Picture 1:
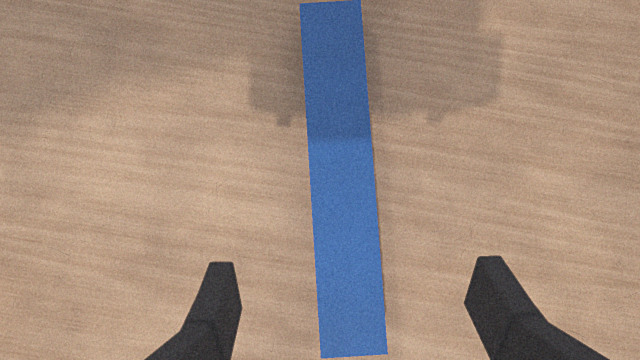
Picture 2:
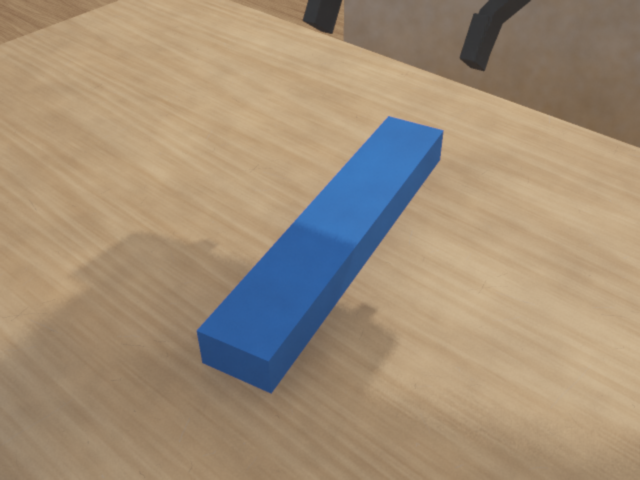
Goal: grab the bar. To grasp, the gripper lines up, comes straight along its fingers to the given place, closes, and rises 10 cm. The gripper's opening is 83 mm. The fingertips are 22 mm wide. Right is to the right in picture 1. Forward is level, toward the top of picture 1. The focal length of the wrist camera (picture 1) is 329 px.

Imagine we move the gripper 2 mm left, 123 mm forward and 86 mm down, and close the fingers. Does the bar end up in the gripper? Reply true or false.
true

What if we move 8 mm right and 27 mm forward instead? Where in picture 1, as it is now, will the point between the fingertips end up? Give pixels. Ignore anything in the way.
(376, 208)

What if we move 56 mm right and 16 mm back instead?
(510, 329)

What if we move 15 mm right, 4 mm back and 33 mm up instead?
(424, 328)

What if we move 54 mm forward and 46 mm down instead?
(343, 155)

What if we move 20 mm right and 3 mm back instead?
(408, 290)

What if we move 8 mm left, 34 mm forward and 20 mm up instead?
(335, 185)

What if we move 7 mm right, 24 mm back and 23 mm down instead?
(365, 328)

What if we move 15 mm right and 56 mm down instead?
(371, 259)
